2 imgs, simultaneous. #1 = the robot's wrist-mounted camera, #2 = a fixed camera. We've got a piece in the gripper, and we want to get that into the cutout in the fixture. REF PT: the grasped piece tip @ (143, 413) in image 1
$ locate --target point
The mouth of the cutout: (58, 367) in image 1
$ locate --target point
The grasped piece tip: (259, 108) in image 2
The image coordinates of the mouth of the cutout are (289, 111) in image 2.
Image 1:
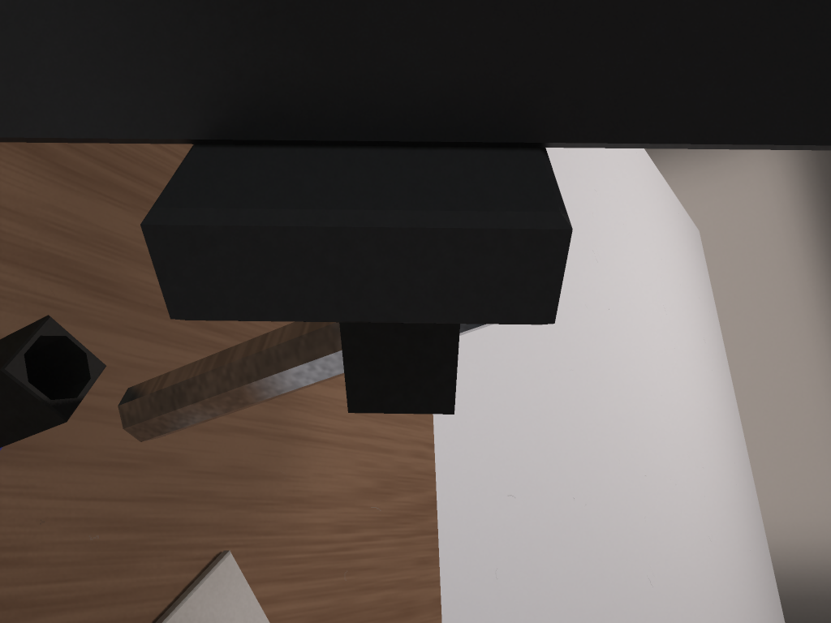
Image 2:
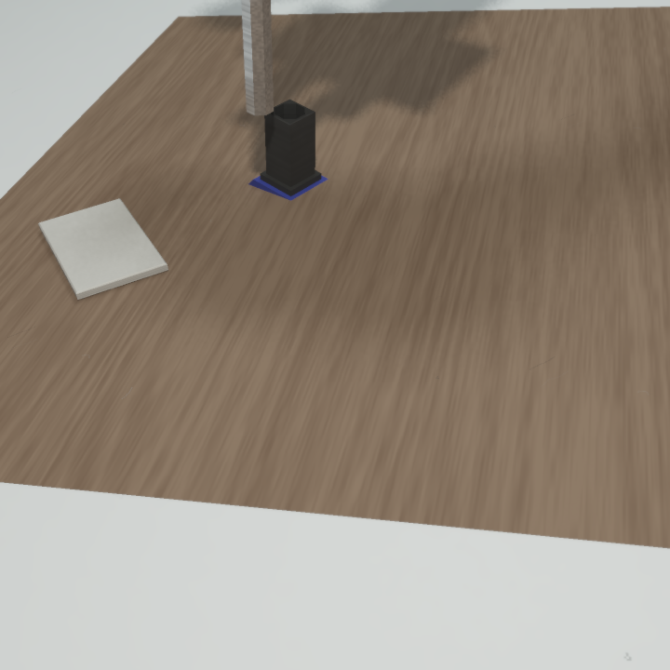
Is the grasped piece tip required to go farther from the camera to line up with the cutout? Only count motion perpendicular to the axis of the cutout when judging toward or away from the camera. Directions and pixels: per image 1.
no
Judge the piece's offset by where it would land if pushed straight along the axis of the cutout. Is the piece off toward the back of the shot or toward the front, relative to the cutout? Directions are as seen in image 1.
Toward the back
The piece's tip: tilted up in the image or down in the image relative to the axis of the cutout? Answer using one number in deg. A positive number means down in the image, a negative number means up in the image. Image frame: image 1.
0
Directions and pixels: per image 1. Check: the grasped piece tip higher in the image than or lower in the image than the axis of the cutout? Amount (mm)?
14.6 mm lower
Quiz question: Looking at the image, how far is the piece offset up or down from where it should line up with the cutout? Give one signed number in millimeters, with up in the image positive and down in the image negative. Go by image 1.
-14.6 mm
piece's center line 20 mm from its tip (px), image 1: (217, 386)
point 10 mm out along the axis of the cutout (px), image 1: (92, 351)
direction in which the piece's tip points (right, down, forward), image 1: [-0.86, 0.32, 0.41]
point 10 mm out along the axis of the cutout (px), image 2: (289, 89)
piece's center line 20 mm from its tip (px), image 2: (258, 63)
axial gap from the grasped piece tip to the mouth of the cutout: 7.4 mm
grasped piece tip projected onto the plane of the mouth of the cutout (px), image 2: (260, 124)
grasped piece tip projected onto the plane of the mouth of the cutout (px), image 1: (119, 422)
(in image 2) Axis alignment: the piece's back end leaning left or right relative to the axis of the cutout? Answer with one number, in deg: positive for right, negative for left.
0
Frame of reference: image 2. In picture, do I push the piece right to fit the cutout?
Yes
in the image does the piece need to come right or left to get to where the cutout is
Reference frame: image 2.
right
